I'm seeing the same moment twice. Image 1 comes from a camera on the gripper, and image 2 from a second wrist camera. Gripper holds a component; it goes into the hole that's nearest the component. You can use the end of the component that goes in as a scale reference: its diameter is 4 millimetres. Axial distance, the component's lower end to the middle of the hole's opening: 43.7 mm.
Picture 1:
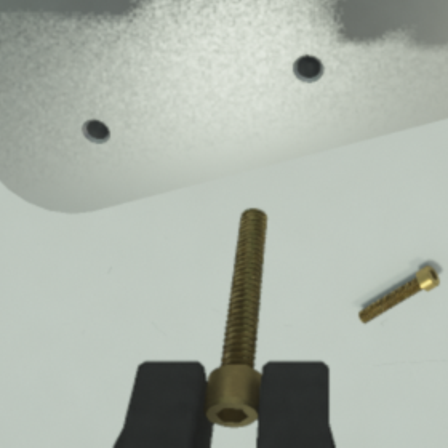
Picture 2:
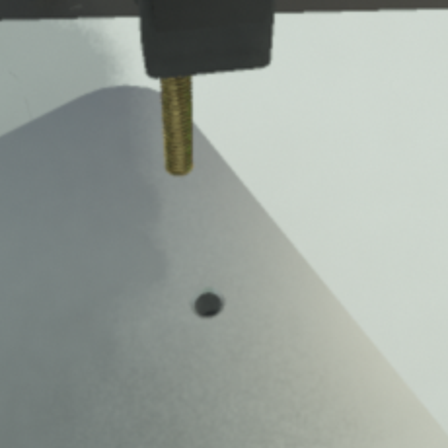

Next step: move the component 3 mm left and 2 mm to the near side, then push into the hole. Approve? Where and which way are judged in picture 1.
No. That move goes the wrong way. Swing the component's back end 6° left and 7° to the near side, pivoting on its tip. Shift the component 3 mm right and 2 mm to the near side. Then slide it straight in.
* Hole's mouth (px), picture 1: (308, 68)
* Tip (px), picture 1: (254, 216)
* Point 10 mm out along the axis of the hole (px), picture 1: (303, 93)
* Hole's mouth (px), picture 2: (207, 302)
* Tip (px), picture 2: (178, 166)
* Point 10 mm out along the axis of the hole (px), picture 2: (200, 274)
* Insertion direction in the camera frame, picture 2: [0.16, 0.61, 0.78]
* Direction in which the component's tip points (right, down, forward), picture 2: [0.03, 0.69, 0.72]
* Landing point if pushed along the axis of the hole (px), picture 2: (217, 317)
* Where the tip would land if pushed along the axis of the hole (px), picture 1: (292, 73)

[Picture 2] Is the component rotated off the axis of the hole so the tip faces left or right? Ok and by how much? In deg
Left, 9°

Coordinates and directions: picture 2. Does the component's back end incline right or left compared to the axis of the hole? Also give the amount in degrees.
Right, 9°
